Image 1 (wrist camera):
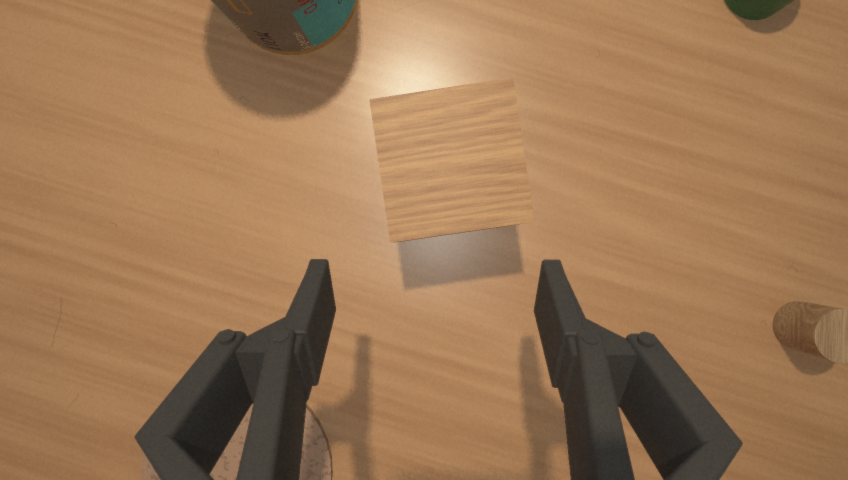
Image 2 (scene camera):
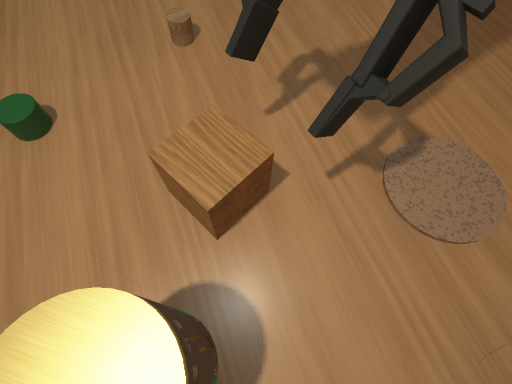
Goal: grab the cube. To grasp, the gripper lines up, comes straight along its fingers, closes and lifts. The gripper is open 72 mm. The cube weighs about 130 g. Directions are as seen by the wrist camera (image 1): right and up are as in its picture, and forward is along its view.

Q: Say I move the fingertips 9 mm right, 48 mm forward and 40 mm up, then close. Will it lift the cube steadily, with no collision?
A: Yes
